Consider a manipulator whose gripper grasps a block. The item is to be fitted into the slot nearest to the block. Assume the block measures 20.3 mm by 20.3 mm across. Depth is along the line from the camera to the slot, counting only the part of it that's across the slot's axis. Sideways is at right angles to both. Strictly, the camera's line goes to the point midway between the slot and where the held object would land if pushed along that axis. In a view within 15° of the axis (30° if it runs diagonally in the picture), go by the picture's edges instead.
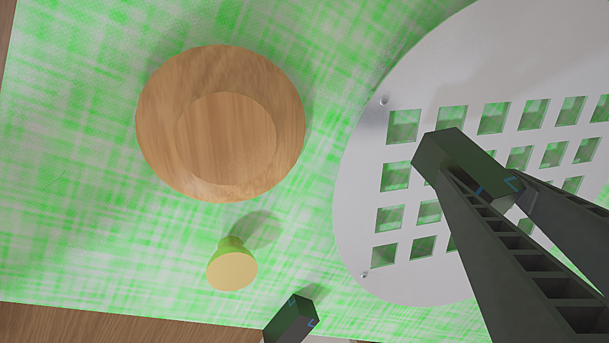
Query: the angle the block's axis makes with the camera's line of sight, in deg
61°
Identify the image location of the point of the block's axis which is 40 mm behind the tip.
(491, 202)
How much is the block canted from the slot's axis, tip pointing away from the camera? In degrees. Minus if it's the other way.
-17
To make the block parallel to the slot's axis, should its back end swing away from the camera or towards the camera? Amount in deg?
towards, 17°
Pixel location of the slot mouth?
(403, 127)
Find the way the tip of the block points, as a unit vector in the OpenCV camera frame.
[-0.38, -0.68, 0.63]
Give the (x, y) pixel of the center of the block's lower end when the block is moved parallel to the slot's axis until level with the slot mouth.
(402, 128)
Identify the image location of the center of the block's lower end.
(432, 145)
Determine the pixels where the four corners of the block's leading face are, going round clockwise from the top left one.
(424, 132), (455, 126), (439, 156), (409, 162)
